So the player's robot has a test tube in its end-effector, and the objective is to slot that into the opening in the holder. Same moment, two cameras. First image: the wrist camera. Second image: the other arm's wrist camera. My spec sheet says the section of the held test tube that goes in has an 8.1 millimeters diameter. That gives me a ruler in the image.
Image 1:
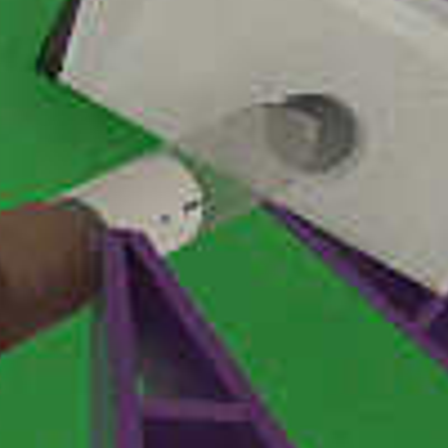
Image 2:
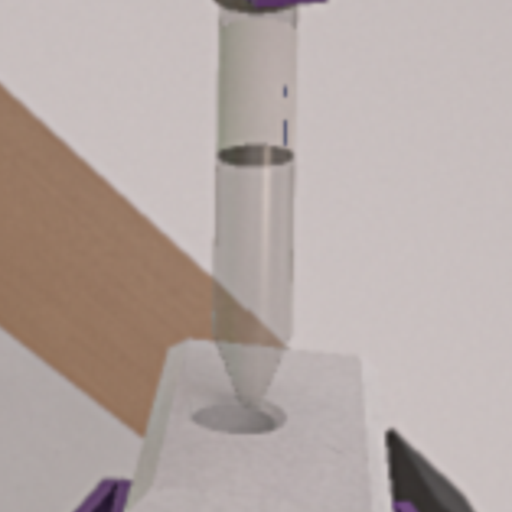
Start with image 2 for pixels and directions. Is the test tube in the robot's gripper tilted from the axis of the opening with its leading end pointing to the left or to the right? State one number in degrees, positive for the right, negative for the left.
5

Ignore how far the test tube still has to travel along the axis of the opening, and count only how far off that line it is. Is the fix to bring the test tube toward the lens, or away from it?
Toward the lens, 1 mm.

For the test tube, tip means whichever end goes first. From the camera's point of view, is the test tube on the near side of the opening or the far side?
The far side.

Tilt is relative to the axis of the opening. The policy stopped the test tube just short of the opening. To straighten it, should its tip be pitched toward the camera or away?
Its tip should be pitched away from the camera.
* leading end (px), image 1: [309, 126]
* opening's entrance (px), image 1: [309, 138]
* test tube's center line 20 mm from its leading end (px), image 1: [198, 182]
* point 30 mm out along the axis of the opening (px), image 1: [303, 315]
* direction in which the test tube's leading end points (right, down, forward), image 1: [0.62, -0.26, 0.74]
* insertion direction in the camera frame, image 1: [0.18, -0.50, 0.85]
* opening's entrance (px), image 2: [235, 413]
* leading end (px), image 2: [250, 405]
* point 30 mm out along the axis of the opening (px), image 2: [266, 119]
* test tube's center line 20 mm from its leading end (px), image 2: [254, 214]
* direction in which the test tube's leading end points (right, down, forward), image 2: [-0.03, 1.00, -0.06]
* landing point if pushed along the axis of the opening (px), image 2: [249, 411]
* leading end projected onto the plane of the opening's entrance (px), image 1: [309, 122]

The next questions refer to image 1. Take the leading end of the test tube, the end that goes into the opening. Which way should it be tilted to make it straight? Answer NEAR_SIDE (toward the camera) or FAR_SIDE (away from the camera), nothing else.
NEAR_SIDE

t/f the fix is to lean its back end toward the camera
false
